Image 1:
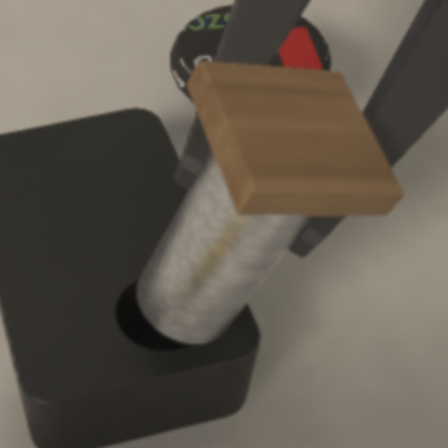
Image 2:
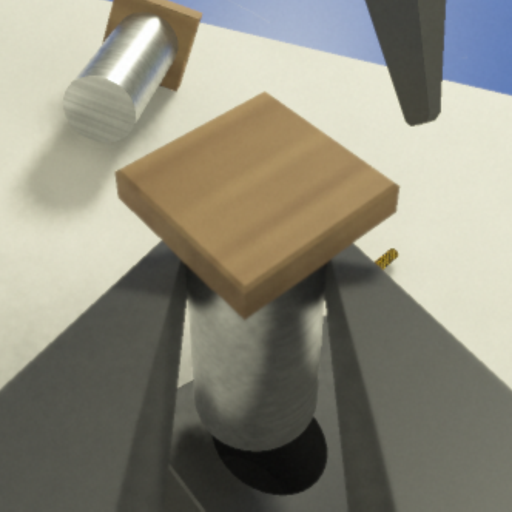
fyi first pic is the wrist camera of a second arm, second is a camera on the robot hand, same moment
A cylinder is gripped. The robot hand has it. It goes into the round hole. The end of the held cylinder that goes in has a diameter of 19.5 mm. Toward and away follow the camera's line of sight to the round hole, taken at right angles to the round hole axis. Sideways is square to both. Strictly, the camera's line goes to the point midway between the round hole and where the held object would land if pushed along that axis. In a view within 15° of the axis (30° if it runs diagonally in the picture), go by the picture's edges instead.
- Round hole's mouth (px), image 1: (162, 311)
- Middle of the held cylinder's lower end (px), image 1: (184, 300)
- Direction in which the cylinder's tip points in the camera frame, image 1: [-0.27, 0.52, 0.81]
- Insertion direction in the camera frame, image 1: [0.04, 0.57, 0.82]
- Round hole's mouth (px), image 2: (270, 438)
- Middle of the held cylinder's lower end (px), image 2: (255, 392)
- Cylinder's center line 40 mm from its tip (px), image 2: (255, 213)
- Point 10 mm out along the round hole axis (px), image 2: (289, 397)
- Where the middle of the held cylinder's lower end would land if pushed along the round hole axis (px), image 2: (241, 425)
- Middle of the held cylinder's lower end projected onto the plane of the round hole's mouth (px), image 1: (181, 325)

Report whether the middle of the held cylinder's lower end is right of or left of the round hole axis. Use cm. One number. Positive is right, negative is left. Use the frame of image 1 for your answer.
0.4

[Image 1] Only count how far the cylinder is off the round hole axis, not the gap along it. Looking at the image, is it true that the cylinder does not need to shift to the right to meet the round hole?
Yes

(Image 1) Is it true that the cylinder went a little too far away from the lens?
No

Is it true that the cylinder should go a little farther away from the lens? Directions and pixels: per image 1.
Yes

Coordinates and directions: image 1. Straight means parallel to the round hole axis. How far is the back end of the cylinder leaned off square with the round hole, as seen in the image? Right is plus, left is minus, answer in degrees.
18°

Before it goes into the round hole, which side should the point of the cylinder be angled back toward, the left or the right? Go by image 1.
It should be angled back toward the right.

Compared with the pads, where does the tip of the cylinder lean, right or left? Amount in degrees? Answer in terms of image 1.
0 degrees
